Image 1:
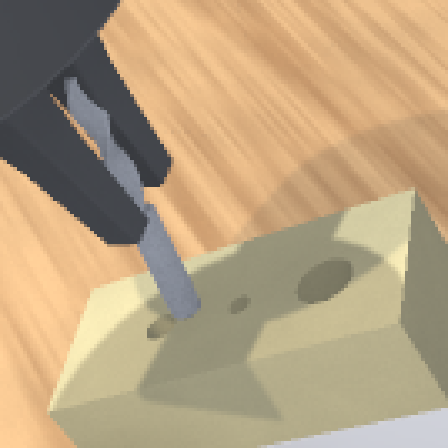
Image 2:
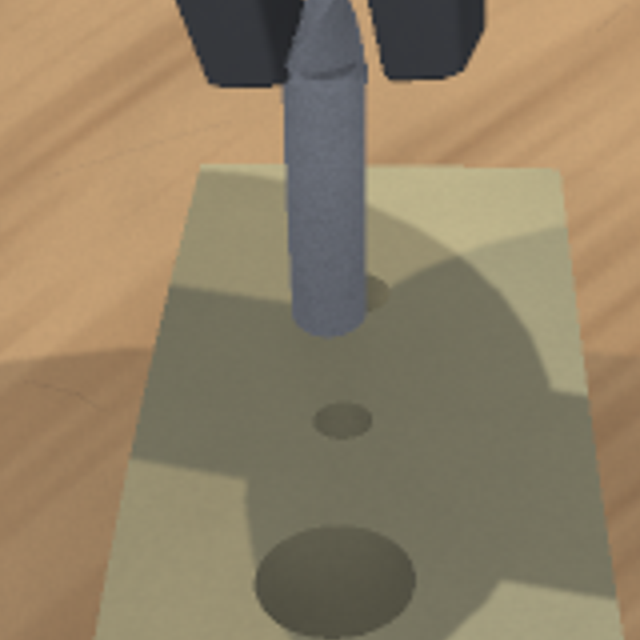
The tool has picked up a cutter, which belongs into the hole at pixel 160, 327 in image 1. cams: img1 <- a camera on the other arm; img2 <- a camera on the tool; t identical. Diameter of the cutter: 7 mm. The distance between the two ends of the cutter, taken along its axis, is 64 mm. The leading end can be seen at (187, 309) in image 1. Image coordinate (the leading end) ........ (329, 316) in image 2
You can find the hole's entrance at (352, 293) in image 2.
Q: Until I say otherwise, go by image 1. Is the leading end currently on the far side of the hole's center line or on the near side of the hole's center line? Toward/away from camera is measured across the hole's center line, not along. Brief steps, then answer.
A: Image 1: leading end at (187, 309), hole at (160, 327)
Image 2: leading end at (329, 316), hole at (352, 293)
Let g be the gap along the axis, d the offset away from image 1's camera, and s the offset to the right in image 1
s ≈ 7.0 mm
In image 1 it looks -0.5 mm out along the axis: 0.85 g + 0.53 d - 0.01 s = -0.5
In image 2 it looks -2.2 mm across the axis (right is positive): 0.84 d + 0.54 s = -2.2
Solving: g = 3.9 mm, d = -7.1 mm
Answer: Near side
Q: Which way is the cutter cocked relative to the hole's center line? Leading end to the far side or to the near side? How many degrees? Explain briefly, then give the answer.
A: If it were straight, the cutter would be seen about 58° from end-on
It's seen about 53° from end-on
Its tail end leans 58 - 53 = 5° to the near side, so its leading end points to the far side
Answer: 5° to the far side
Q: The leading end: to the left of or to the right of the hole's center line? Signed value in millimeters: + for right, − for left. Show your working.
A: Leading end at (187, 309), hole at (160, 327)
Gap along the axis ≈ 3.9 mm
Pushed straight in, it lands at (196, 321)
Its miss has a component of 31.5 px right
Scale that way ≈ 4.47 px/mm
Offset = 31.5 / 4.47 = 7.0 mm
Answer: 7.0
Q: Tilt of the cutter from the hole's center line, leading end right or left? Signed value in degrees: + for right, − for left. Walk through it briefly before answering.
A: Leading end at (187, 309)
50 mm back along its center line: (97, 129)
If it were straight, that would be at (62, 140)
The difference has a component of 34.4 px right
At about 5.02 px/mm, that's 34.4 / 5.02 = 6.9 mm
Its tail end leans asin(6.9 / 50) = 8° that way, so its leading end points left
Answer: -8
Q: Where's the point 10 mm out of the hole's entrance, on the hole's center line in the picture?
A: (137, 296)
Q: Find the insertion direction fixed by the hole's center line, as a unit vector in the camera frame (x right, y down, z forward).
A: [0.54, 0.70, 0.47]
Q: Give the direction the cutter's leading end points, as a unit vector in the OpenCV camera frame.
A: [0.40, 0.73, 0.55]
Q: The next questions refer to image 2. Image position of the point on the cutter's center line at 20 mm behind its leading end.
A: (325, 144)
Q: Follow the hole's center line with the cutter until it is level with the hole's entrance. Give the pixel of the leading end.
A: (330, 350)
